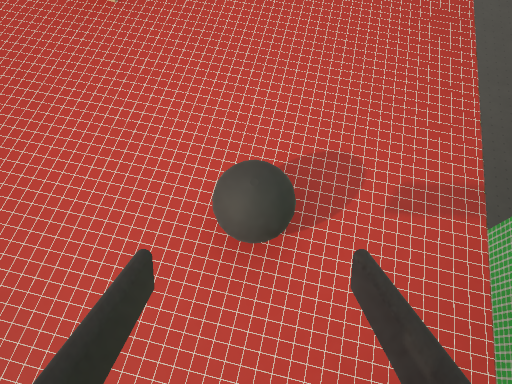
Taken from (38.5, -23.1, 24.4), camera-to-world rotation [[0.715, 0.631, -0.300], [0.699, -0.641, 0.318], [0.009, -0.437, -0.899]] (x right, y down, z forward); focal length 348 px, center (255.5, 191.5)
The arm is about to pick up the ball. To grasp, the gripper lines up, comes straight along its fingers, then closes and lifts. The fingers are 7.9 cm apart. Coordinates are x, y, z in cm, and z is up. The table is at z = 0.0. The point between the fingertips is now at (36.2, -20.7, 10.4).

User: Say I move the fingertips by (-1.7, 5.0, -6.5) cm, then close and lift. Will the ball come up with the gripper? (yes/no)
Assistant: no

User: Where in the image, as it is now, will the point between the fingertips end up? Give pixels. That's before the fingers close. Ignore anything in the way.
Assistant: (289, 219)

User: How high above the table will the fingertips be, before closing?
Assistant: 3.9 cm

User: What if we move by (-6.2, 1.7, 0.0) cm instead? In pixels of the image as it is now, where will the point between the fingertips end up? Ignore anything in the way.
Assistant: (184, 153)

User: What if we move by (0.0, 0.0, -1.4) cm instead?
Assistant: (252, 277)

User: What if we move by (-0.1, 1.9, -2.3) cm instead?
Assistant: (279, 252)

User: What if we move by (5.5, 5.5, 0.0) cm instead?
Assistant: (444, 267)
